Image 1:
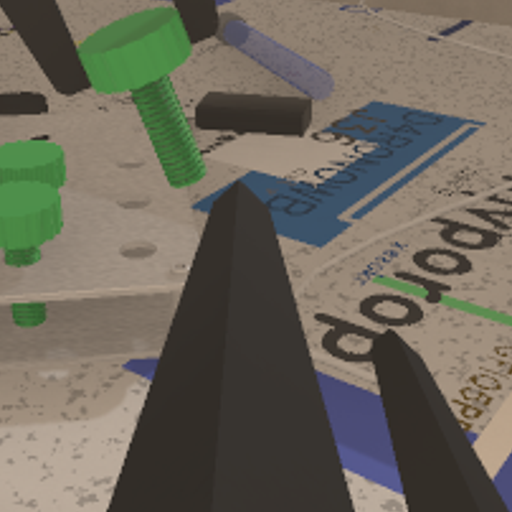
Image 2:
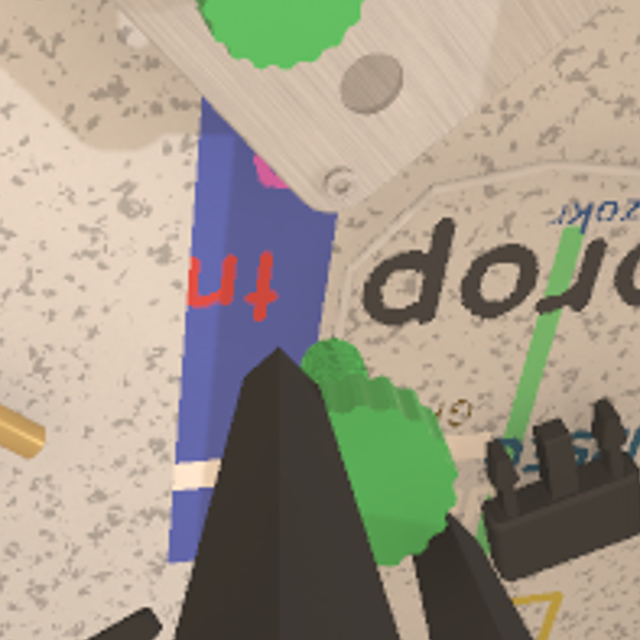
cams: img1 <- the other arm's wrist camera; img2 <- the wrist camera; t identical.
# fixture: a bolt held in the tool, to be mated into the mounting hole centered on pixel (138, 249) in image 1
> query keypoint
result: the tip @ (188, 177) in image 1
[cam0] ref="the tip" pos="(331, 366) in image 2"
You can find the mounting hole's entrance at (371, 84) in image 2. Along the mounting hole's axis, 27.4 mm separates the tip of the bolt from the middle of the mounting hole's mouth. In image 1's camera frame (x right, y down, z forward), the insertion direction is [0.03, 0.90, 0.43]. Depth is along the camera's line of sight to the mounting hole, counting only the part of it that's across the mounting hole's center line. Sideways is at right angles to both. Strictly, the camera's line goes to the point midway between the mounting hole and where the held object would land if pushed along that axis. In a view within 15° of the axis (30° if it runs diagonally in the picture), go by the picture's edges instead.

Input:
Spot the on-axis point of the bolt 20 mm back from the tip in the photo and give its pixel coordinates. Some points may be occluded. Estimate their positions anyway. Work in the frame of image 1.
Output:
(149, 84)
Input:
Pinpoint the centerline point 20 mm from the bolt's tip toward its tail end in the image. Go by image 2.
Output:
(350, 442)
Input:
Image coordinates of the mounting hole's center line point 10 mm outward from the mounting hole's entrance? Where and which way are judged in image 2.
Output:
(398, 119)
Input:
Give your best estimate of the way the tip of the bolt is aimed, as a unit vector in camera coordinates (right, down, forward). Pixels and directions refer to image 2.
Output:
[0.00, -0.41, 0.91]
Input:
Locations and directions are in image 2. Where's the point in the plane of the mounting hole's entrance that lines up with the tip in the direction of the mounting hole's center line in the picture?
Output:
(272, 246)
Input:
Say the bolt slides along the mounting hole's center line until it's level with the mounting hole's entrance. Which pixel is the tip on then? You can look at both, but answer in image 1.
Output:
(192, 301)
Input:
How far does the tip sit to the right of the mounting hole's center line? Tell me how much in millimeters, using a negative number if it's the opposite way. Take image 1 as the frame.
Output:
11.1
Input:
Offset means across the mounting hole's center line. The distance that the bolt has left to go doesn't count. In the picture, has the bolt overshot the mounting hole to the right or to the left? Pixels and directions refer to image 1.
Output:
It has overshot to the right.
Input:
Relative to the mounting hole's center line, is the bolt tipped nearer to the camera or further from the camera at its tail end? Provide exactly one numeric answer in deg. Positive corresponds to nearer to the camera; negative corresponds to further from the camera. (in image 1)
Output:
1
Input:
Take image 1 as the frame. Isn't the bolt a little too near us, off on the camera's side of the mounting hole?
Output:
Yes
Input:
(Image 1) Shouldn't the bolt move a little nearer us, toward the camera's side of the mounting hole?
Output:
No
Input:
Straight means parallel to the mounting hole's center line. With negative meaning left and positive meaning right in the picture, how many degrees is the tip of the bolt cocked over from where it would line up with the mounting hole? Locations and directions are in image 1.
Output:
19°
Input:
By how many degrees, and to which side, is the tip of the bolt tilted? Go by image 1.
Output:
19° to the right
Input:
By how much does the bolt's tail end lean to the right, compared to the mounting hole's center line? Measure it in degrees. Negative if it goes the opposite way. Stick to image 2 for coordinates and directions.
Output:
-3
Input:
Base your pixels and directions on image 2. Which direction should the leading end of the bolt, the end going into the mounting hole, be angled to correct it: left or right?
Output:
left
